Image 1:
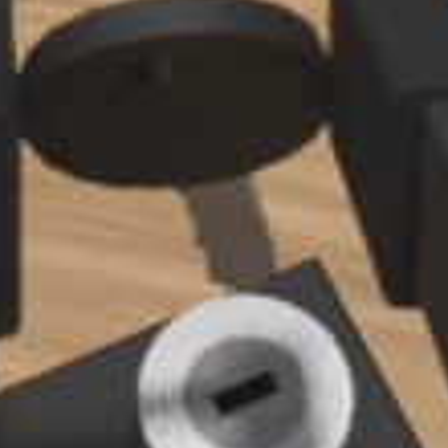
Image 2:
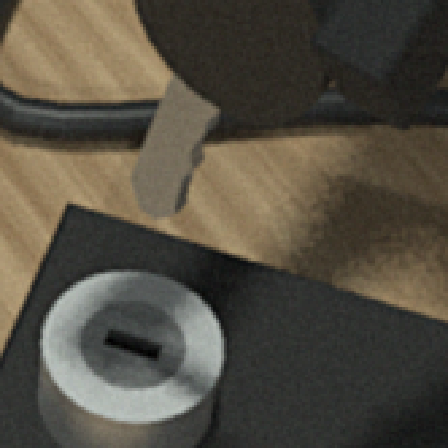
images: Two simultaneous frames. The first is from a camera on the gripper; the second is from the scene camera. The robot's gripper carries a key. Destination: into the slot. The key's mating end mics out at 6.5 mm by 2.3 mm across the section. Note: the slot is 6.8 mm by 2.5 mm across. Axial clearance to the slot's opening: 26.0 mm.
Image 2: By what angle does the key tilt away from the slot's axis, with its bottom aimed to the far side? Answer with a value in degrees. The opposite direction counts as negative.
3
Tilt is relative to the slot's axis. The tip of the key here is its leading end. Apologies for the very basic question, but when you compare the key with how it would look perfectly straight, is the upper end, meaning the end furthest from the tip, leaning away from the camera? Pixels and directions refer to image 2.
No
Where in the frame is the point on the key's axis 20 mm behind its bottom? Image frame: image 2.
[200, 96]
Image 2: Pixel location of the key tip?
[152, 208]
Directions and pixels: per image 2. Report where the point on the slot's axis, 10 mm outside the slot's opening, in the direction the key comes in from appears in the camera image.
[140, 295]
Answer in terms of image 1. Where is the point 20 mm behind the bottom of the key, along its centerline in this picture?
[206, 176]
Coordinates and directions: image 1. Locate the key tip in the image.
[244, 277]
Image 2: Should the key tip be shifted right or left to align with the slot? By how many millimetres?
0 mm
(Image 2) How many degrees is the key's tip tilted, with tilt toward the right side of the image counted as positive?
-9°
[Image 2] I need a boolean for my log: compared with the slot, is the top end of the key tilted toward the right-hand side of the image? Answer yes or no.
yes
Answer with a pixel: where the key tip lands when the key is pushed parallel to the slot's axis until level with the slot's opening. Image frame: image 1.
[244, 392]
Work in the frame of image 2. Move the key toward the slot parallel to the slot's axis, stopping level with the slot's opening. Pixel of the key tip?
[132, 345]
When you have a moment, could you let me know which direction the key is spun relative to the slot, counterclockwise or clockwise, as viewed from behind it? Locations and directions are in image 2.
Clockwise
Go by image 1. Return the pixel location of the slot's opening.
[245, 393]
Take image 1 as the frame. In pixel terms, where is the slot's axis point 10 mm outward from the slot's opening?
[245, 352]
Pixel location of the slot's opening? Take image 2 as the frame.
[133, 344]
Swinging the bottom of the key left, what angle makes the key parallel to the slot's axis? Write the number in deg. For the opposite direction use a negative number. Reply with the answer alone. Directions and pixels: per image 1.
9
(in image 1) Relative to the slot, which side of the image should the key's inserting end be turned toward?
Left
